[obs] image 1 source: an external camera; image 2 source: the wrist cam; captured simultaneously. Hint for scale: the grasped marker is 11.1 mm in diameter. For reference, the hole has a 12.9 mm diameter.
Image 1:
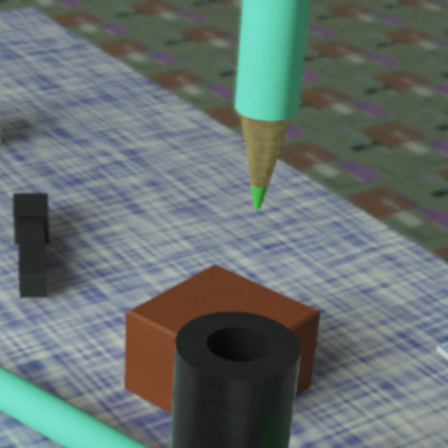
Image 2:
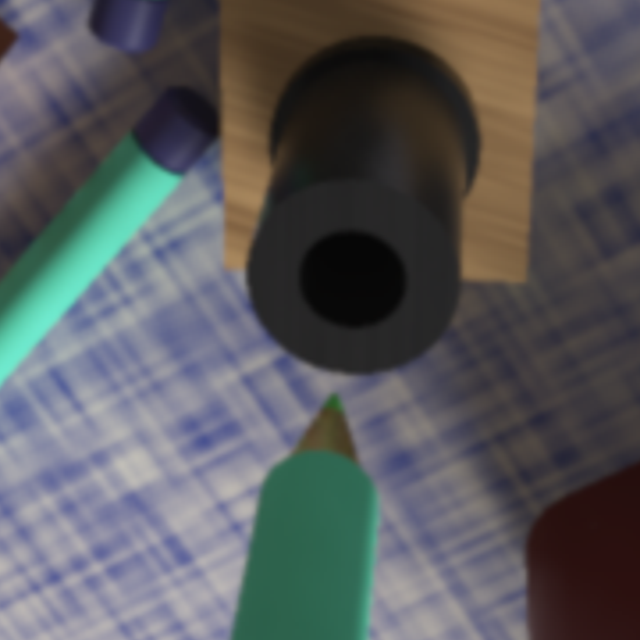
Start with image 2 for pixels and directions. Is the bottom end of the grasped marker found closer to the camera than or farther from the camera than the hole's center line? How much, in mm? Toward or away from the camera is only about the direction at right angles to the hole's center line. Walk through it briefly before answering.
Image 2: leading end at [334, 398], hole at [352, 279]
Image 1: leading end at [257, 207], hole at [238, 344]
Let g be the gap along the axis, d the offset away from image 2's camera, and s the offset to the right in image 2
s ≈ 0.1 mm
In image 2 it looks 12.1 mm out along the axis: 0.44 g + 0.9 d = 12.1
In image 1 it looks 25.5 mm out along the axis: 0.84 g + 0.02 d - 0.54 s = 25.5
Solving: g = 30.5 mm, d = -1.4 mm
Final answer: 1.4 mm closer
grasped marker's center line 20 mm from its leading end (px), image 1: [267, 104]
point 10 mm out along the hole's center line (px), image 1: [241, 301]
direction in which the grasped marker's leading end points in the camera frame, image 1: [-0.05, 0.81, 0.59]
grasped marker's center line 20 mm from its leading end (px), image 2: [318, 506]
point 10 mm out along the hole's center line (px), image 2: [346, 318]
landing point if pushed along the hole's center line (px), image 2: [355, 268]
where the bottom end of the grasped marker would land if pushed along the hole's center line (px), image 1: [245, 345]
